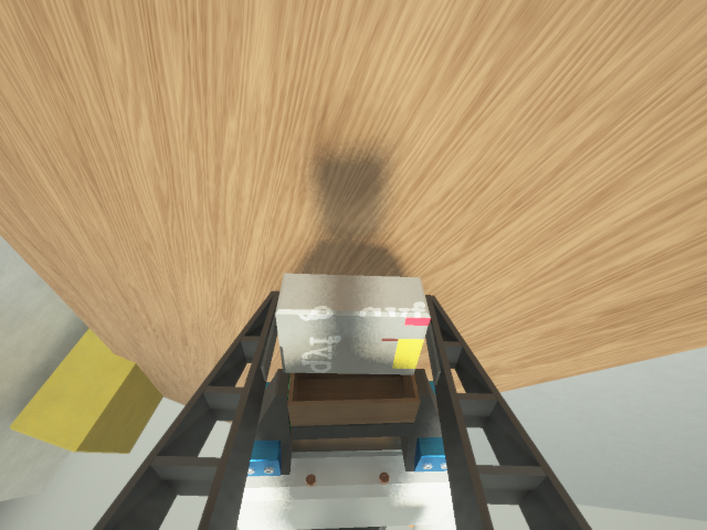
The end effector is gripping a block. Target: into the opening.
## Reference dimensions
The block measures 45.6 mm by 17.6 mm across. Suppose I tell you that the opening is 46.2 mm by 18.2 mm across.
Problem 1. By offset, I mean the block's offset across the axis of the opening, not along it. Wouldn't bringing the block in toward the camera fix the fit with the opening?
Yes

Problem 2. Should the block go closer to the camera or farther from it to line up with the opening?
Closer

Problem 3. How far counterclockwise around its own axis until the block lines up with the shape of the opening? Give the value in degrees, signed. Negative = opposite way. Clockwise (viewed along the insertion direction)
+1.8

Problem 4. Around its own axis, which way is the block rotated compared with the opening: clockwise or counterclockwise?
clockwise

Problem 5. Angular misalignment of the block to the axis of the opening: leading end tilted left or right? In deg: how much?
left, 1.4°

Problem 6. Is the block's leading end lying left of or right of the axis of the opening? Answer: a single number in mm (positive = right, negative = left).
-2.2

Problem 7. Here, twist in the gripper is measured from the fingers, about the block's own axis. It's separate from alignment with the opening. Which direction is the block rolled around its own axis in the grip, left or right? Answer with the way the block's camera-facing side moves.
right
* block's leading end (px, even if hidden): (348, 354)
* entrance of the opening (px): (353, 377)
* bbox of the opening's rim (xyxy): [292, 357, 415, 401]
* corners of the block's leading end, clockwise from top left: (291, 335), (404, 338), (409, 373), (286, 371)
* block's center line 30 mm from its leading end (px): (353, 297)
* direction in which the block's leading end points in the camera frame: [-0.05, 0.77, 0.64]
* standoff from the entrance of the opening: 14.4 mm
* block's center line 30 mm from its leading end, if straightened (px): (350, 296)
